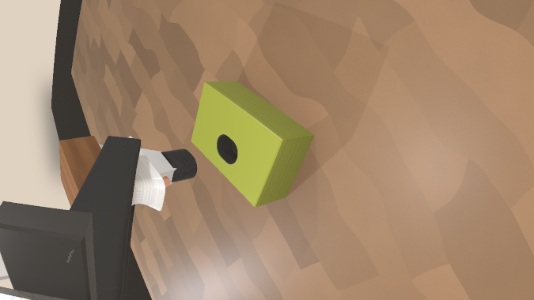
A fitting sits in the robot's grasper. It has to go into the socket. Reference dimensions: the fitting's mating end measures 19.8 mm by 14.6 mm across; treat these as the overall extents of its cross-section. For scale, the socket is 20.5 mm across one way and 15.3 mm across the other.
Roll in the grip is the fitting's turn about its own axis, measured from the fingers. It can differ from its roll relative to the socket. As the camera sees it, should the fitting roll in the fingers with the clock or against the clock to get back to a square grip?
against the clock
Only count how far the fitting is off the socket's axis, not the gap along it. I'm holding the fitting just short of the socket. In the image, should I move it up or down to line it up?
up
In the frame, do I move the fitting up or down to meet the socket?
up
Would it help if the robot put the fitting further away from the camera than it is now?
No
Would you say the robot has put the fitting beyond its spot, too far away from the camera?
Yes
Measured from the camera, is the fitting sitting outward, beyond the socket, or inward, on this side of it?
Outward
